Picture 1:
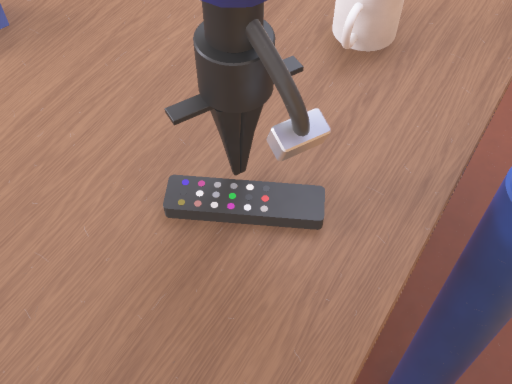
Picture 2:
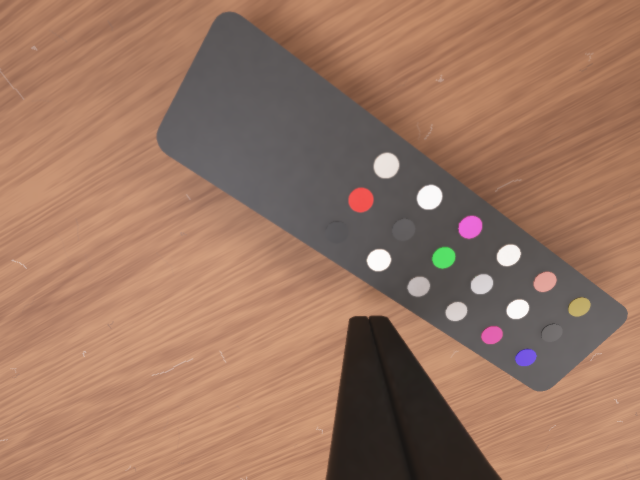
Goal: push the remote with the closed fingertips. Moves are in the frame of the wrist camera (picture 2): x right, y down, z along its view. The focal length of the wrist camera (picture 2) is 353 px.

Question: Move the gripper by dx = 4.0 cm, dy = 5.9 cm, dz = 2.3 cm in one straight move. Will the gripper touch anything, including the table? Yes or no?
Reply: No

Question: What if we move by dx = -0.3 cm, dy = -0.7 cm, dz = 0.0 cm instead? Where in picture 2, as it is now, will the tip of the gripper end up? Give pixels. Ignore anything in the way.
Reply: [359, 299]

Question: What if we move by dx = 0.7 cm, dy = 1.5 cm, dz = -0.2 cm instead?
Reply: [388, 367]
